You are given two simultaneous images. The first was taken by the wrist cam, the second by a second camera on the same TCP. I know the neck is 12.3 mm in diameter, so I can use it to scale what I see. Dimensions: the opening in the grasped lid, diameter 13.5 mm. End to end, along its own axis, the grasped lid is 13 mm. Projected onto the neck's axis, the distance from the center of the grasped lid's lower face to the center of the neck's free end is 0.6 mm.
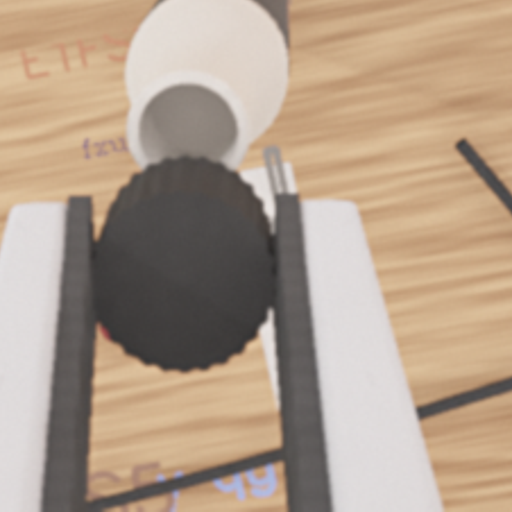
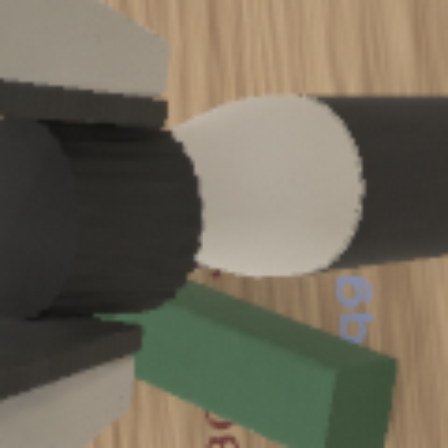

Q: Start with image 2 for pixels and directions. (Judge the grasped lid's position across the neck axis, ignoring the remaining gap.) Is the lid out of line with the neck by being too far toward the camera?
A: Yes
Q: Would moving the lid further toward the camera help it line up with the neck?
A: No
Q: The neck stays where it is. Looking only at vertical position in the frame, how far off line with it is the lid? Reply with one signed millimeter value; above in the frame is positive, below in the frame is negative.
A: -1.9 mm
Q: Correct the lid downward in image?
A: No
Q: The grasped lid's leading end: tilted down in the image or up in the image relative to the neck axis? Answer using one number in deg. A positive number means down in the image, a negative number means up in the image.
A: +3
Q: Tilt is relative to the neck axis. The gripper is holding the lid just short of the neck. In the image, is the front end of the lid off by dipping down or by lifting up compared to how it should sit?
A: down
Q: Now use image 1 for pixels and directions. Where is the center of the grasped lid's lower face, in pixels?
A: (187, 238)
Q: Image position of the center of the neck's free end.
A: (188, 132)
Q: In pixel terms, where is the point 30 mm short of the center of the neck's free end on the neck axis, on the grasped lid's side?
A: (157, 228)
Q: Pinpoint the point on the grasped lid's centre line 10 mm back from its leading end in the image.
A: (183, 270)
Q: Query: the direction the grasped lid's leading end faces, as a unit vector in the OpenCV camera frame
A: [0.03, -0.11, 0.99]
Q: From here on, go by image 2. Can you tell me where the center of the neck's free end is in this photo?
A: (63, 199)
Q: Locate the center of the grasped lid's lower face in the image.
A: (137, 215)
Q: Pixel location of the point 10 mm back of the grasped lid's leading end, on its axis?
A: (46, 216)
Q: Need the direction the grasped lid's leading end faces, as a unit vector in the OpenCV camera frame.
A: [0.69, 0.01, 0.73]
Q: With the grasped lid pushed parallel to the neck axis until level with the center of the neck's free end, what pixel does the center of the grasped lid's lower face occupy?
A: (142, 215)
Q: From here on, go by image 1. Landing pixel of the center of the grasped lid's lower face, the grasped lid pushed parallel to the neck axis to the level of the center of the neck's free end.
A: (188, 236)
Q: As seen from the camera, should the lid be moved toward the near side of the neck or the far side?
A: near
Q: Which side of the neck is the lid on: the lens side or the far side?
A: the far side
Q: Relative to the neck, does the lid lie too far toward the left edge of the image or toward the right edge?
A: It lies too far toward the right edge.
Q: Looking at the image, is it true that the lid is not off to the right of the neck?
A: No
